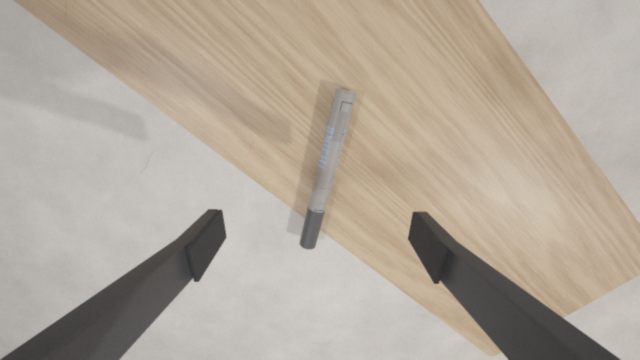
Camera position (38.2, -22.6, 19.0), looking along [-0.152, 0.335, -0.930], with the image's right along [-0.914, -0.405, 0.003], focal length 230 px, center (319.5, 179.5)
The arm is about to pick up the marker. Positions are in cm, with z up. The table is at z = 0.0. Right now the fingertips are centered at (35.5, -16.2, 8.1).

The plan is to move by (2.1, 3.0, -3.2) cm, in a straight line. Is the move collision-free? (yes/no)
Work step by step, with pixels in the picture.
Path of the gripper's tip: (317, 224) to (274, 222)
Height above the table: 8.1 cm to 4.9 cm
Nothing is in the way.
Answer: yes
